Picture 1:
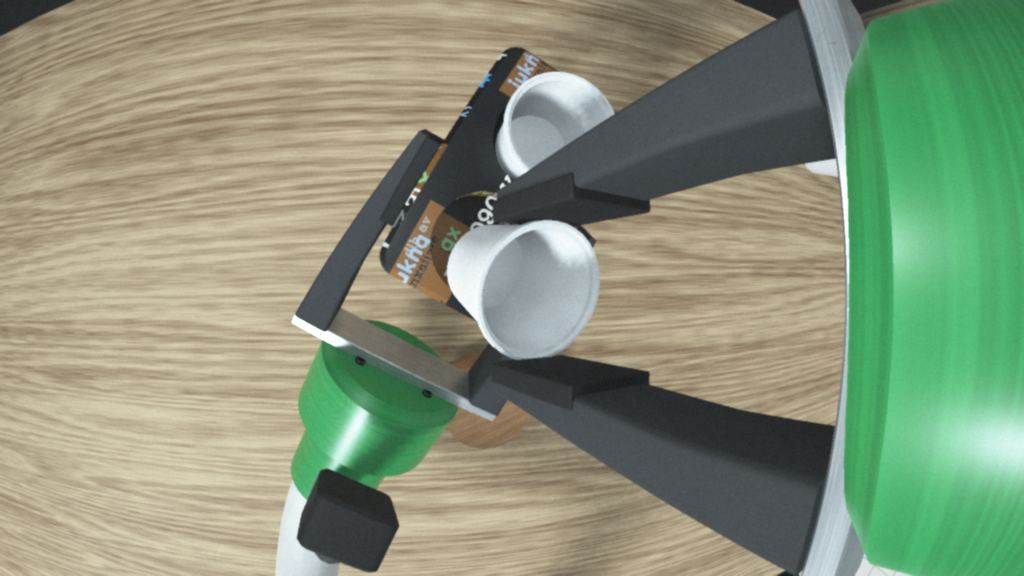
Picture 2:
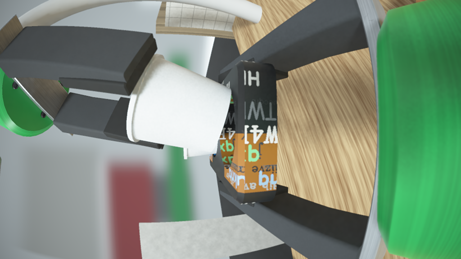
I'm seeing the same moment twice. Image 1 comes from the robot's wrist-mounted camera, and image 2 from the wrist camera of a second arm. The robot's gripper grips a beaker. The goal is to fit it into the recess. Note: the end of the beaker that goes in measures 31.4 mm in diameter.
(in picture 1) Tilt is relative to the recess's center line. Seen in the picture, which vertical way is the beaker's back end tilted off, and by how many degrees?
Down, 8°

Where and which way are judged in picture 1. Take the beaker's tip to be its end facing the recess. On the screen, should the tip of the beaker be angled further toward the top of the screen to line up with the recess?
No

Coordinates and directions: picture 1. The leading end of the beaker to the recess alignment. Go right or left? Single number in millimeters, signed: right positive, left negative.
0

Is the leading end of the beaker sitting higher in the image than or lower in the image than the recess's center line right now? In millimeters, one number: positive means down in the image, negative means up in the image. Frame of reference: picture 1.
8

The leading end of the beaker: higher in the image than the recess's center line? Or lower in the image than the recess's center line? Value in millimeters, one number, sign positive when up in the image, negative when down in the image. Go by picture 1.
-8

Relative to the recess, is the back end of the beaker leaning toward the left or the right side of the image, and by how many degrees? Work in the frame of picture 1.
Toward the right side, 14 degrees

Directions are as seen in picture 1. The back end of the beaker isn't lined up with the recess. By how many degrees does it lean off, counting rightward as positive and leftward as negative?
+14°
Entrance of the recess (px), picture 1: (484, 245)
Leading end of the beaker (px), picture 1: (487, 268)
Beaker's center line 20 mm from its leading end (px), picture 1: (515, 280)
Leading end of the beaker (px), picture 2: (219, 120)
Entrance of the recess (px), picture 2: (225, 129)
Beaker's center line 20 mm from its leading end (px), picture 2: (178, 107)
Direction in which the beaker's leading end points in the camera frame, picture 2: [0.94, 0.28, 0.21]
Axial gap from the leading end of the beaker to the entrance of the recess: 4 mm
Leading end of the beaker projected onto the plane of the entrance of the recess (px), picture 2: (228, 120)
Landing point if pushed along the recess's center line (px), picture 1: (485, 267)

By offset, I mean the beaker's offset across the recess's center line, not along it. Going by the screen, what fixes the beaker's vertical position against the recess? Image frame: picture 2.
Bring it lower

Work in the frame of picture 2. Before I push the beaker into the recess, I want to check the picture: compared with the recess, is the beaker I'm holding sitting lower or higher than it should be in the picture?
higher
